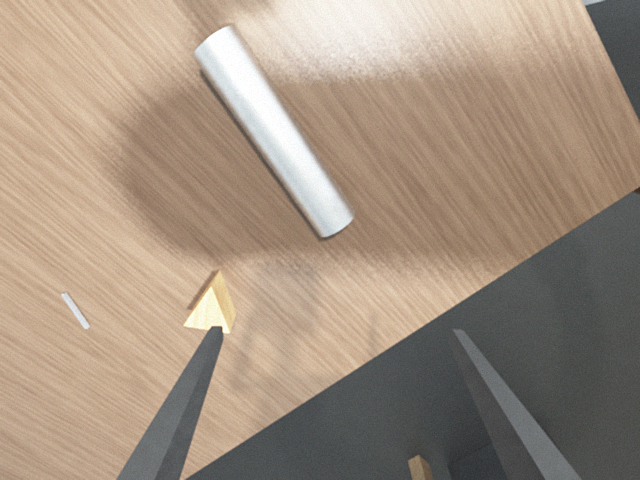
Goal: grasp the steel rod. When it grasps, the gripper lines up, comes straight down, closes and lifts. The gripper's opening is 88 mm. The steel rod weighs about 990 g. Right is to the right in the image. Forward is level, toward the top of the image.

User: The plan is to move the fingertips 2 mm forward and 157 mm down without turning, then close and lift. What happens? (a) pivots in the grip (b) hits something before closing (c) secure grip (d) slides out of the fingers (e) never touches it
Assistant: a

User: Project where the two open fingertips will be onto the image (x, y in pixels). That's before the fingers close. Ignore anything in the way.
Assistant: (270, 199) and (383, 202)

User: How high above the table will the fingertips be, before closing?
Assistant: 7 mm

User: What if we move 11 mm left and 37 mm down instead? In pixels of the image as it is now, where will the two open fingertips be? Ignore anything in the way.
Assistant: (219, 281) and (402, 285)

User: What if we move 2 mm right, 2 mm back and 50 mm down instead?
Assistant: (251, 272) and (421, 275)

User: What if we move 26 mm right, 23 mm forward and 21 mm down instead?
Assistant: (292, 253) and (503, 258)

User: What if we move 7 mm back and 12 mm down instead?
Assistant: (231, 326) and (438, 329)

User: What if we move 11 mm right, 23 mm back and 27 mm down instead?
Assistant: (263, 333) and (445, 336)

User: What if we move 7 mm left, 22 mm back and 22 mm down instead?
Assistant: (225, 339) and (413, 342)

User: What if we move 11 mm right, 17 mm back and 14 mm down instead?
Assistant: (260, 342) and (459, 345)

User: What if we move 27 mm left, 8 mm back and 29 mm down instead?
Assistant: (182, 305) and (370, 308)
